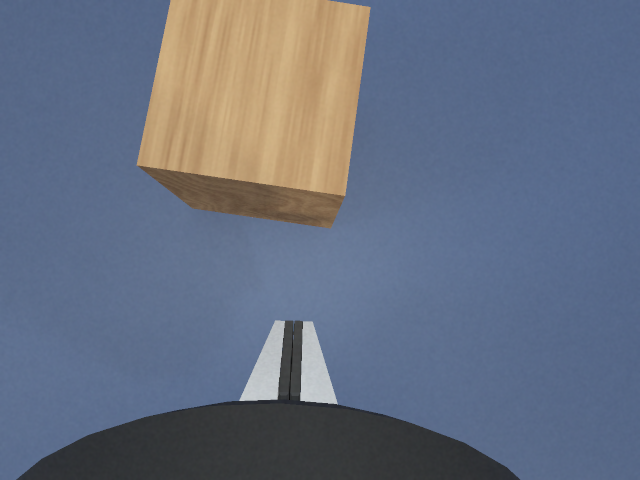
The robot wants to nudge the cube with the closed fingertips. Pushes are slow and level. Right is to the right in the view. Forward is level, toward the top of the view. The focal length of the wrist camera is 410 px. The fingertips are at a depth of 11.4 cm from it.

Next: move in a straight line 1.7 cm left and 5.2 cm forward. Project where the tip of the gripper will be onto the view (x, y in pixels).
[236, 158]

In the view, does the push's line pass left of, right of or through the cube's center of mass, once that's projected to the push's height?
Left of it

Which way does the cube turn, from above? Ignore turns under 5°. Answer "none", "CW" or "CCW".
CW

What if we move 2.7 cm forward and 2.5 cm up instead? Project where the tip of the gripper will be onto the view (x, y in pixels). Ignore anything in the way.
[292, 230]

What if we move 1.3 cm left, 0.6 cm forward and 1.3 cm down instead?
[253, 317]

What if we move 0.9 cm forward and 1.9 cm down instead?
[294, 304]

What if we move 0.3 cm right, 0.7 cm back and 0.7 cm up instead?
[306, 371]

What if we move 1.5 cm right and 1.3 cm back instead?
[346, 388]
